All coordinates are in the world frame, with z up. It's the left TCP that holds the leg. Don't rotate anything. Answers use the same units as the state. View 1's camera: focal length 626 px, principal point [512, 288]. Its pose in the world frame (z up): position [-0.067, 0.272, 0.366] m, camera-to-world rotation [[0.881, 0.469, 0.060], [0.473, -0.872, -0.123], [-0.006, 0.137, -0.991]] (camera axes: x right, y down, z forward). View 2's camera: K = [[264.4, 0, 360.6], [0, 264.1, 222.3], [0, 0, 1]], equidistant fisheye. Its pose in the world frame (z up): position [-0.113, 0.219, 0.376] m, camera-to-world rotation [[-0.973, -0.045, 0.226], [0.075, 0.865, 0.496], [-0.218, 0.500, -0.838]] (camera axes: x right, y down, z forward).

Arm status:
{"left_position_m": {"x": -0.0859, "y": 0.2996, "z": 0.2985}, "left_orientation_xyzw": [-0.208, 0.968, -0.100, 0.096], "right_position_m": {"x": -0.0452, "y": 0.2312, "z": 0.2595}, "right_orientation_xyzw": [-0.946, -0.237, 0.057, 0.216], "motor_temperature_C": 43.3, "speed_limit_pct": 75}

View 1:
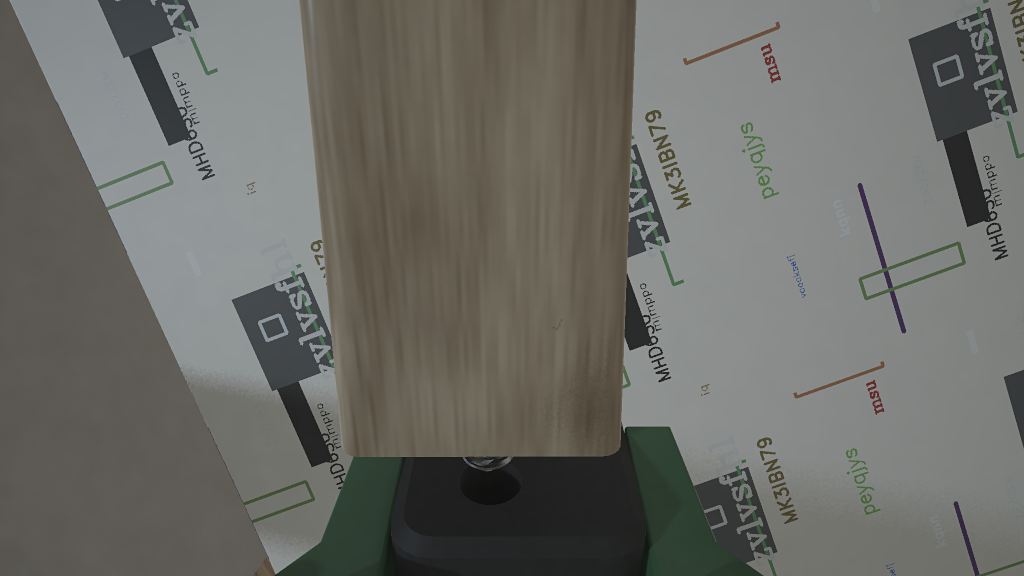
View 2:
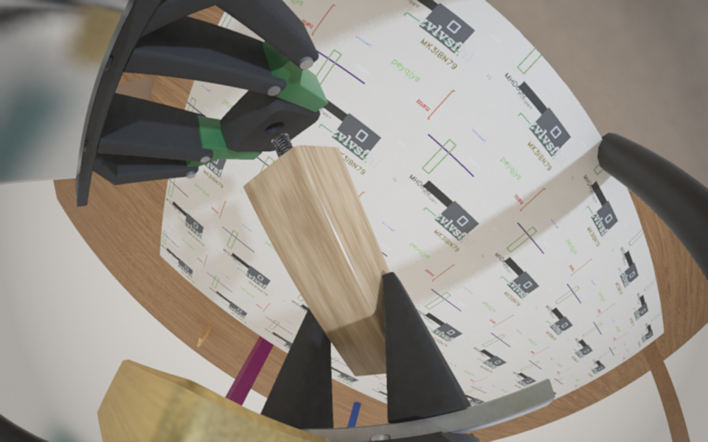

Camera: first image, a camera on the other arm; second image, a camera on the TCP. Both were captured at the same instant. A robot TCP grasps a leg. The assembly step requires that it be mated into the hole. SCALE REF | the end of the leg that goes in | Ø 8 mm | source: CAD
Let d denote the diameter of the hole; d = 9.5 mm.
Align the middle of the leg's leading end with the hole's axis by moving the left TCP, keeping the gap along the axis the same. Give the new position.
{"x": -0.0856, "y": 0.2997, "z": 0.2986}
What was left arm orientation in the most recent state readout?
[-0.208, 0.968, -0.100, 0.096]
